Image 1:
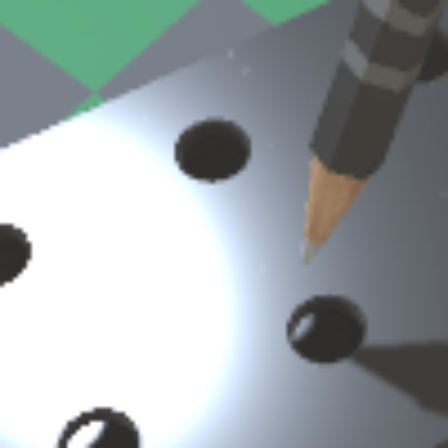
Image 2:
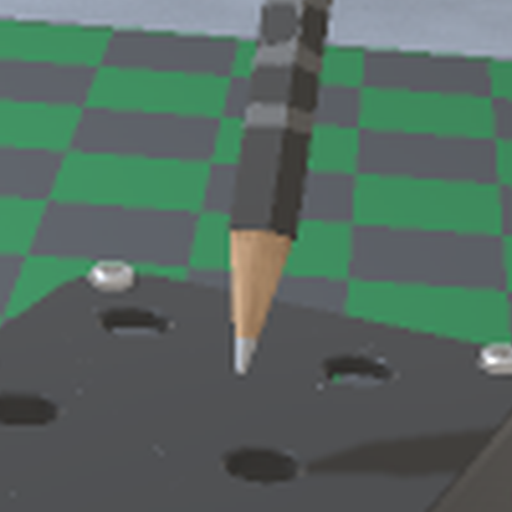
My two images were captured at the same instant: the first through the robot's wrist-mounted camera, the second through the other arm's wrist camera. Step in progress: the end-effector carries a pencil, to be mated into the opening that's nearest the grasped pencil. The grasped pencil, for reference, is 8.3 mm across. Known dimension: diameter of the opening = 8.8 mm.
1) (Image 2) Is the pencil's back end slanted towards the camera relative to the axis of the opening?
no
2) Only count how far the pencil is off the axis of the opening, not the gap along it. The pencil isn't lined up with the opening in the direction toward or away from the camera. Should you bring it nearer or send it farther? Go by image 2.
Nearer
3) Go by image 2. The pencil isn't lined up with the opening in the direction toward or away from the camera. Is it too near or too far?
Too far
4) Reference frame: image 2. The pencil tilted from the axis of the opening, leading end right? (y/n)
no
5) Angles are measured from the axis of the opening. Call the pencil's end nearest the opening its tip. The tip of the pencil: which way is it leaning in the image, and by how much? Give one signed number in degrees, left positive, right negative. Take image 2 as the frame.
4°
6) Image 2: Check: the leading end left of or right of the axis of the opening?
left
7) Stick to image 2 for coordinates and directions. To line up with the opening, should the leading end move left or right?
right
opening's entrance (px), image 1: (327, 329)
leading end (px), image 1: (305, 262)
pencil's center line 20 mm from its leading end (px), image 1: (357, 124)
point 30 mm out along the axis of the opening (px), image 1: (299, 187)
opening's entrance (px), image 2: (263, 463)
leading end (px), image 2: (240, 374)
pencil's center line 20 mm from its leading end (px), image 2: (267, 198)
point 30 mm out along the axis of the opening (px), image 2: (282, 211)
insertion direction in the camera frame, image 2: [-0.09, 0.96, 0.27]
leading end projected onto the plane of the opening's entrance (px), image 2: (234, 456)
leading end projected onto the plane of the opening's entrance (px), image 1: (314, 306)
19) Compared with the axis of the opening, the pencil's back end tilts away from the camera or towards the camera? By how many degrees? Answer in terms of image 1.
16 degrees away
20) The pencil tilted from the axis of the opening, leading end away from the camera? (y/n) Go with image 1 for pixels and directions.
no
